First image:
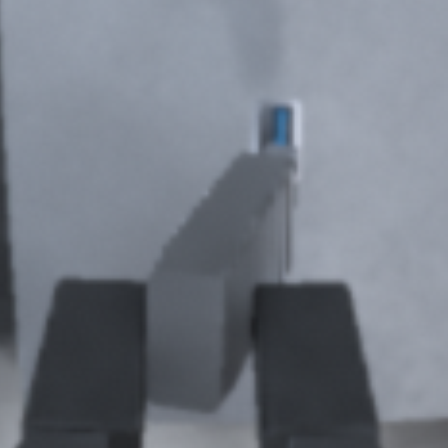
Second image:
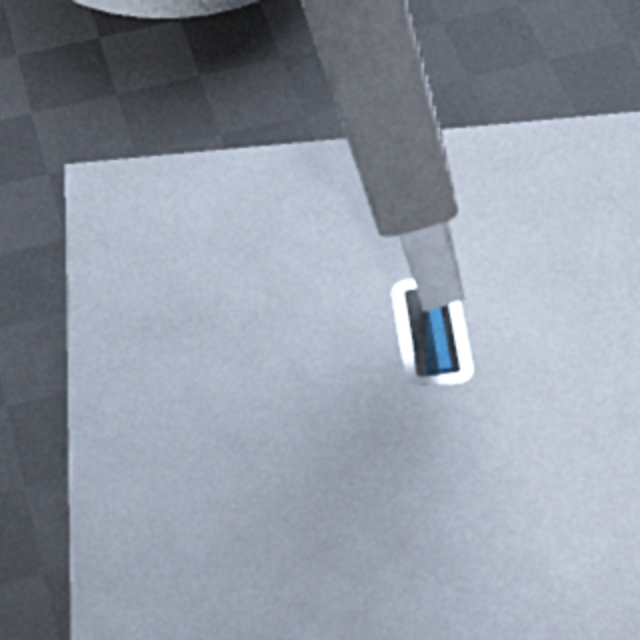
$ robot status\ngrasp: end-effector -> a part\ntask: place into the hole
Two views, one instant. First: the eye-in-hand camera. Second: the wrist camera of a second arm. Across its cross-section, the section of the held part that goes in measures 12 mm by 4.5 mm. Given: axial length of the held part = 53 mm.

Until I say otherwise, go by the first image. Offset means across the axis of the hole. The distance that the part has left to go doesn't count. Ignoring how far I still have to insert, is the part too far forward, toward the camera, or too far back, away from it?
It's too far back.
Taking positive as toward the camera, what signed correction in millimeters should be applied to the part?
+1.1 mm
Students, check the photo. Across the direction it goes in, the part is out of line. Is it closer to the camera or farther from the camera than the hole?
Farther
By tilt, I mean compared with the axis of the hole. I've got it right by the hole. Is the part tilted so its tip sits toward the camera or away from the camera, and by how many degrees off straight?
Tip away from the camera, 11°
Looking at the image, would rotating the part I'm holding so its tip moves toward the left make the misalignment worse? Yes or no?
No
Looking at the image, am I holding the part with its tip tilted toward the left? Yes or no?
No
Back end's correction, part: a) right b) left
a
